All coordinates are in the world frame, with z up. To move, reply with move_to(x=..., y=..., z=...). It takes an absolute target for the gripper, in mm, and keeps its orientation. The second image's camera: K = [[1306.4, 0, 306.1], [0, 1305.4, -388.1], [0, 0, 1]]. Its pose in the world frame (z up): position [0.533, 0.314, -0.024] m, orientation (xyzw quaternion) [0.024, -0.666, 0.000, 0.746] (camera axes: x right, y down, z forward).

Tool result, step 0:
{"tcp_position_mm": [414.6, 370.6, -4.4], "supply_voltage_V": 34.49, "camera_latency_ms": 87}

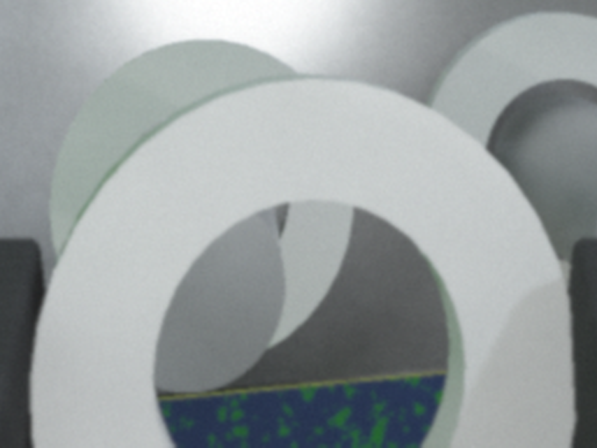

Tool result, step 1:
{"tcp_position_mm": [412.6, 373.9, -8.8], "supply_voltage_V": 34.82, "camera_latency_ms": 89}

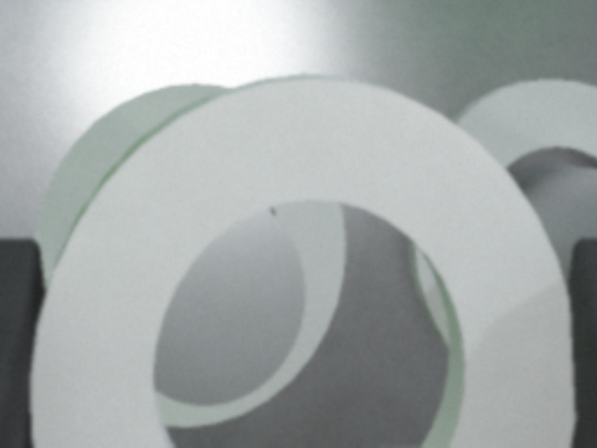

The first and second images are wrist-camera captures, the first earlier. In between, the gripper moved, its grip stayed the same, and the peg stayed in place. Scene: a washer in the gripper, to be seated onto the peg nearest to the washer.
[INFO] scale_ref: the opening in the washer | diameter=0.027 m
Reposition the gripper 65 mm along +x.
move_to(x=477.6, y=373.9, z=-8.8)
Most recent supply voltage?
34.82 V
